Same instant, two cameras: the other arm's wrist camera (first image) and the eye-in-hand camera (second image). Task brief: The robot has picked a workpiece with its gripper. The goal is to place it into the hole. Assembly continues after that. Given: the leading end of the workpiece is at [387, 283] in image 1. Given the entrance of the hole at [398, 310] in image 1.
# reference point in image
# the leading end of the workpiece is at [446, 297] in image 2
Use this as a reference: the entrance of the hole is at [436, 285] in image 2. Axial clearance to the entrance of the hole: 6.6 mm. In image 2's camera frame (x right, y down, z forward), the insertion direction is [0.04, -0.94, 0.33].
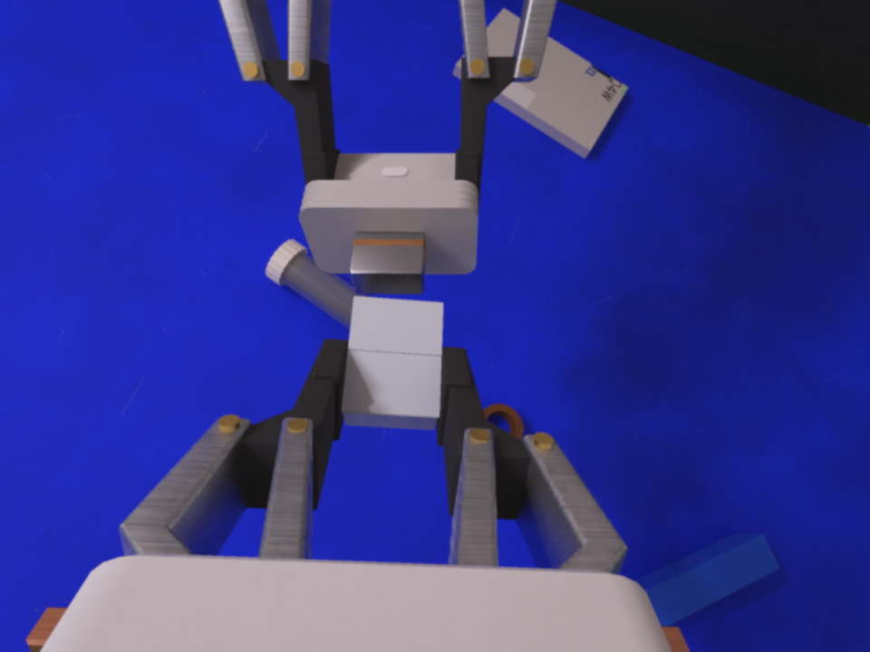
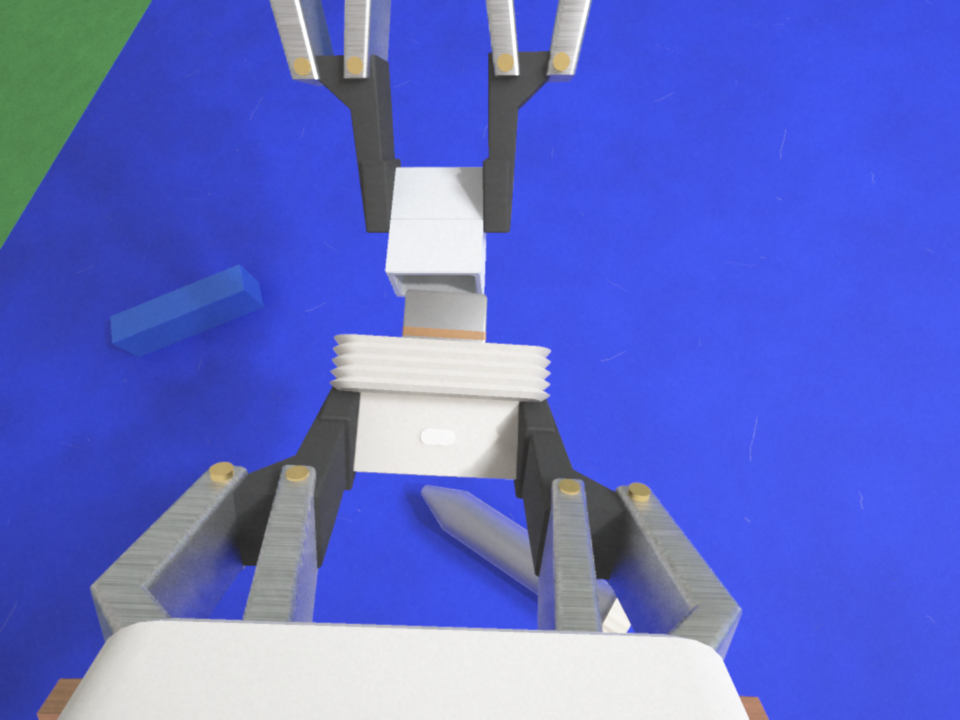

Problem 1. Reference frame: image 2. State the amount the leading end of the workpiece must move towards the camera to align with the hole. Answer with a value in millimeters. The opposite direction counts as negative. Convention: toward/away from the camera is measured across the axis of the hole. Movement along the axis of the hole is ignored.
-5.8

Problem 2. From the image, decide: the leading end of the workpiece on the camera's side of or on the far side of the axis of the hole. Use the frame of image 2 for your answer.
Camera's side

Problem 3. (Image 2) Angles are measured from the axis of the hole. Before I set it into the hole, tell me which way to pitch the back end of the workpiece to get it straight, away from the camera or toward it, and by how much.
Toward the camera by 8°

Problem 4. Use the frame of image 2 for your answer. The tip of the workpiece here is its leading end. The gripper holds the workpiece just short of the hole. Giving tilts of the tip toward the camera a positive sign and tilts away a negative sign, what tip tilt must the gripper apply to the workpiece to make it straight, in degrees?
-8°

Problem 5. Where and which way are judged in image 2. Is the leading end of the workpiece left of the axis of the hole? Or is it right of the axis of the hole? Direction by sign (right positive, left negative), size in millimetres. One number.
3.3

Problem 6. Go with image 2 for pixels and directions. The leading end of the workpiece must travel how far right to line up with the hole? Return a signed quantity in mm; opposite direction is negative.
-3.3

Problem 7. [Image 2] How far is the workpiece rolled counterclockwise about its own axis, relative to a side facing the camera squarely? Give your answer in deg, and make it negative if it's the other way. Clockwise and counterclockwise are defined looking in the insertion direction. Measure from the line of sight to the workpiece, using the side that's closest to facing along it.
0

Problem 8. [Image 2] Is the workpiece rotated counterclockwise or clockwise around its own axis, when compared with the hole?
Clockwise

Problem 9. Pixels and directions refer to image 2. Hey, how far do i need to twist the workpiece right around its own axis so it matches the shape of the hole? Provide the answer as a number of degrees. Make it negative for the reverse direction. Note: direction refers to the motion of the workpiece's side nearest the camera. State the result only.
-8

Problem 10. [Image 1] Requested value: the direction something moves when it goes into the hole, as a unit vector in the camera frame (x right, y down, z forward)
[-0.04, 0.92, -0.40]

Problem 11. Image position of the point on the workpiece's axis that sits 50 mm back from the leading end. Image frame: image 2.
[435, 471]

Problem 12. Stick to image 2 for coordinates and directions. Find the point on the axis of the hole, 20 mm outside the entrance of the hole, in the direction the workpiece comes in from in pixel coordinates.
[432, 346]

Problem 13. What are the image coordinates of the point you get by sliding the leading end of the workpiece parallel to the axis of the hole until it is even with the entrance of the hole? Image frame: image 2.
[447, 277]

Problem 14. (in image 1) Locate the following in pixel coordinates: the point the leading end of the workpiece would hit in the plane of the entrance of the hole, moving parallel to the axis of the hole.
[385, 302]

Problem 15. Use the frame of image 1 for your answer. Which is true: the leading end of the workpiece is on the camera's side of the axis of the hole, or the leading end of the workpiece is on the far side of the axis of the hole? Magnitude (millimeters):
Camera's side, 5.2 mm

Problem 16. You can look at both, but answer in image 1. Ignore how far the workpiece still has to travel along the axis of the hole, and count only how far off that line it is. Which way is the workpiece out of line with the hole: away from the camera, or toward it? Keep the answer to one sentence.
It is out of line toward the camera.
